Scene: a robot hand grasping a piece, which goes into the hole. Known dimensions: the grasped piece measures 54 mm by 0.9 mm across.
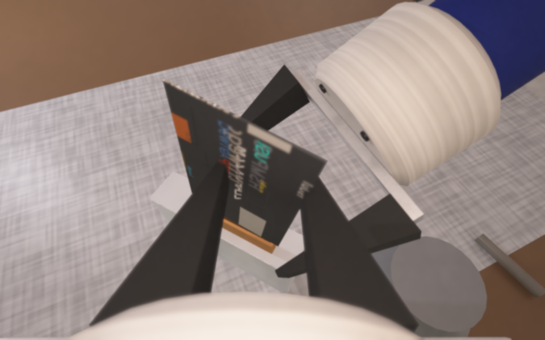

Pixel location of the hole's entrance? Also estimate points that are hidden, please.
(230, 220)
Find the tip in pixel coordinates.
(235, 221)
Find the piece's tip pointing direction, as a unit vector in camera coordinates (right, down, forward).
[-0.14, 0.50, 0.85]
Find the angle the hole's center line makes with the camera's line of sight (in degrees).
26
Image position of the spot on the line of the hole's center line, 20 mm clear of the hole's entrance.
(225, 204)
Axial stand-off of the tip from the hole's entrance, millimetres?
10.9 mm
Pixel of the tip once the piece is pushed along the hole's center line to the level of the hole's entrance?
(237, 229)
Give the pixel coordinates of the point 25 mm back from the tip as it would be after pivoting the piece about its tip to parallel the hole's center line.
(229, 200)
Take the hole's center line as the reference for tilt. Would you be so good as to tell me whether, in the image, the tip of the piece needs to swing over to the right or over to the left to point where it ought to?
It needs to swing 6° over to the right.
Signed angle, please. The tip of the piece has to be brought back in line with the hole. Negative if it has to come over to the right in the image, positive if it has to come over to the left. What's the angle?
-6°
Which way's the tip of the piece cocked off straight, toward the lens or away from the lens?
Away
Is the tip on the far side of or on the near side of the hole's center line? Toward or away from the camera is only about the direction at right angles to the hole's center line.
near side
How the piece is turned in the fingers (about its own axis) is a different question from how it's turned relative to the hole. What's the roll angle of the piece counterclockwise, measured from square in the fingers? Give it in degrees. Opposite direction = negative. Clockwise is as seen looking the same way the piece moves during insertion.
-28
